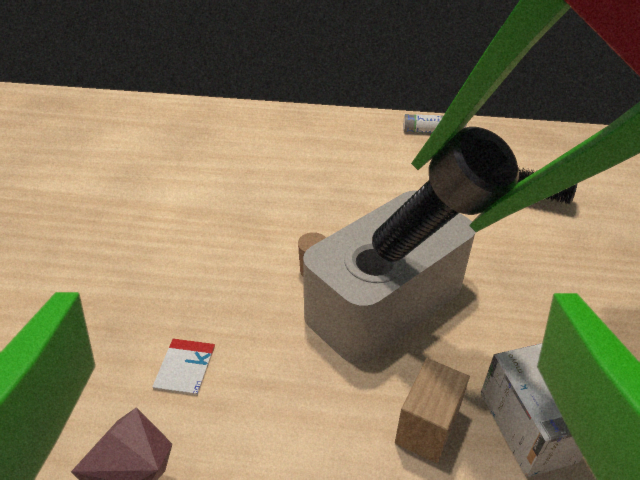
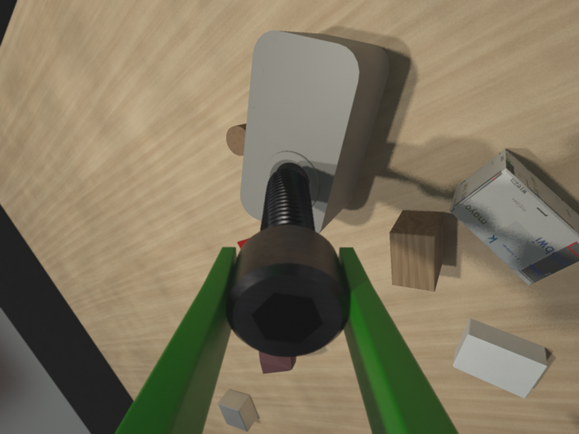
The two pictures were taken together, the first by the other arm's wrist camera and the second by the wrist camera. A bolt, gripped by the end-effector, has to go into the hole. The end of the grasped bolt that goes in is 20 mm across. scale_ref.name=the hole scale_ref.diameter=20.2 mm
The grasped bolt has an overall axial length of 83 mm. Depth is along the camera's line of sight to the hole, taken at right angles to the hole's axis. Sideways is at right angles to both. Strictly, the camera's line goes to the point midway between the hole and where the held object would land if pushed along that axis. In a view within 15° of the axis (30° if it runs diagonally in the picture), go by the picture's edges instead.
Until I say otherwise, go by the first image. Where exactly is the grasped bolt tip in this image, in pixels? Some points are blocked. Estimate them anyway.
(388, 245)

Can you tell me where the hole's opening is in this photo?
(375, 259)

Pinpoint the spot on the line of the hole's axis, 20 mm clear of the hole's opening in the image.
(378, 230)

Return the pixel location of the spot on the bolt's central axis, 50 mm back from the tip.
(442, 197)

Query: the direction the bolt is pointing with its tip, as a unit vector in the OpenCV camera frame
[-0.38, 0.42, 0.82]

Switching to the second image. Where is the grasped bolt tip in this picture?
(287, 187)

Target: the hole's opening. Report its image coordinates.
(289, 183)

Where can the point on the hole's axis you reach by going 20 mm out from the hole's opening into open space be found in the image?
(268, 197)

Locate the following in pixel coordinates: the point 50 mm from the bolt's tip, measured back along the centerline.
(287, 245)

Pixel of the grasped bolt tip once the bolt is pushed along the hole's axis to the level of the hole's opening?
(299, 179)

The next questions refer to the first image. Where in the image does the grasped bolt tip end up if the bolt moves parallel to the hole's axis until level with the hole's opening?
(386, 260)

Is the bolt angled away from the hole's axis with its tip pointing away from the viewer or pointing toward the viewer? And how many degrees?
away, 16.5°

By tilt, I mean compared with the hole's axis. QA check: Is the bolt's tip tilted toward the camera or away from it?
The tip is tilted 16.5° away from the camera.

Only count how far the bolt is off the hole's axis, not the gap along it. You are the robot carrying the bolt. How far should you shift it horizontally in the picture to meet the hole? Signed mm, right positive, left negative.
-5.8 mm

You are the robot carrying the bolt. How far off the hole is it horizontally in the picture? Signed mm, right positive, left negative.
+5.8 mm

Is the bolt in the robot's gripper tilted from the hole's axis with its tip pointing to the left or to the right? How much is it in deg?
left, 24.6°

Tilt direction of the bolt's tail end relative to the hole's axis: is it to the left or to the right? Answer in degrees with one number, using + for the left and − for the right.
-24.6

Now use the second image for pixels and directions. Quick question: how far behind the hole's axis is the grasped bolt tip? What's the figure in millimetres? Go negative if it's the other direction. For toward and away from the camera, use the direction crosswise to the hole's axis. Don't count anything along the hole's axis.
-5.7

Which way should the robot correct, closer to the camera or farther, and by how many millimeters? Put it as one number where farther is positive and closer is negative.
+5.7 mm
